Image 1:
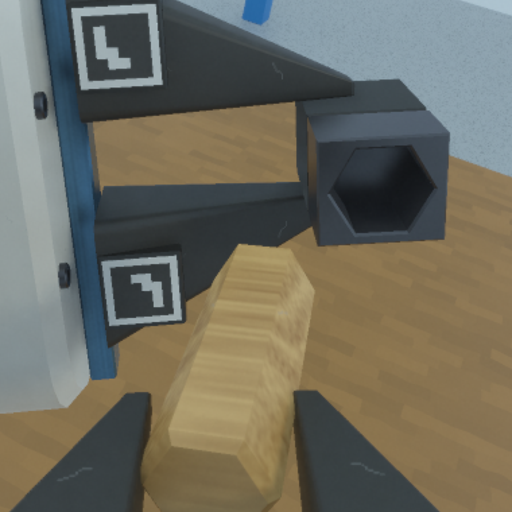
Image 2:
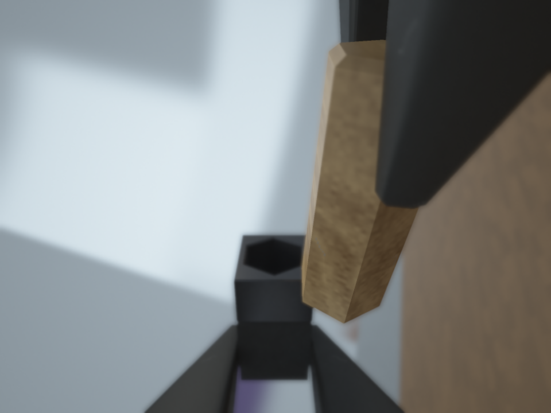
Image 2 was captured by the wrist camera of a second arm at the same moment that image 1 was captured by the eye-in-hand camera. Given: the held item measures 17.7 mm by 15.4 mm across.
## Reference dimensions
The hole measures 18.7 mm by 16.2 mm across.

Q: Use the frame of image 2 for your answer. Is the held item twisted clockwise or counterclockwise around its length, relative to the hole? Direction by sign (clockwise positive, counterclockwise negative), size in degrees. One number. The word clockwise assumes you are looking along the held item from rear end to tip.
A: 3
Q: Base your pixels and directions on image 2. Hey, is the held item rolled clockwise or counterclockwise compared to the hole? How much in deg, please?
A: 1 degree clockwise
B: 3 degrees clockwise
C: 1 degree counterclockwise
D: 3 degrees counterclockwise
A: B
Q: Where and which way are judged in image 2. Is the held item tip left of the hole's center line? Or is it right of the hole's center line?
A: Right
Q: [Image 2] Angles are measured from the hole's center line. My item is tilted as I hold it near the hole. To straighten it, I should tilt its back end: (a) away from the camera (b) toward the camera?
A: a
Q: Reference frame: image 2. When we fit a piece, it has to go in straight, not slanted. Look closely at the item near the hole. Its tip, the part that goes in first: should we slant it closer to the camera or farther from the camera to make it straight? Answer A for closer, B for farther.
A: A
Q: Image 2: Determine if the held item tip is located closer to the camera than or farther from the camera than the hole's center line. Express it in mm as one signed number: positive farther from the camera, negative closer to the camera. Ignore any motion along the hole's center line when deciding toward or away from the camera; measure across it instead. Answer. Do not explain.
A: -20.1
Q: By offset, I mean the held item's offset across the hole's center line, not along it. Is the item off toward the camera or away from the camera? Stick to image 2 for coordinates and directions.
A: toward the camera
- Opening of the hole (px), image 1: (382, 191)
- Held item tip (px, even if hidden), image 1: (264, 281)
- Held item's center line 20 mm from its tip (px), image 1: (244, 353)
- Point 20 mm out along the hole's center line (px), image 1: (410, 244)
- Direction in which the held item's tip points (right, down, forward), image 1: [0.18, -0.35, 0.92]
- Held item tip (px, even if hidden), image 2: (337, 289)
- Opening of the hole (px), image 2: (274, 254)
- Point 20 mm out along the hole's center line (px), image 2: (274, 188)
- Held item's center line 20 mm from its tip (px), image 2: (355, 216)
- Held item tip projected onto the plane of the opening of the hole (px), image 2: (335, 309)
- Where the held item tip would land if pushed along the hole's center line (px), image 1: (263, 266)
